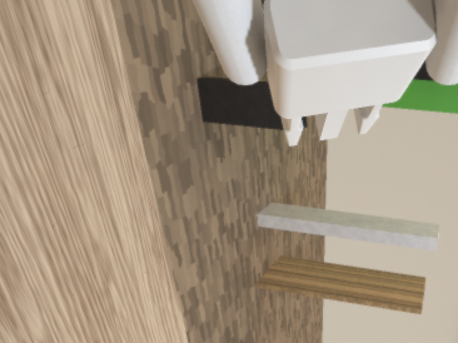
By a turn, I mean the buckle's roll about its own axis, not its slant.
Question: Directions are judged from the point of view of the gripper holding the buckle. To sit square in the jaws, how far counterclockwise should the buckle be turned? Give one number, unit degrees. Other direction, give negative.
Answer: -12

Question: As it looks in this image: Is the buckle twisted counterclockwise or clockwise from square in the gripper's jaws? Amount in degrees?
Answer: 12 degrees counterclockwise

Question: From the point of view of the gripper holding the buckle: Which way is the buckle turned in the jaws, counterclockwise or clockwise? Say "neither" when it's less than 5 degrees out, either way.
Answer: Counterclockwise
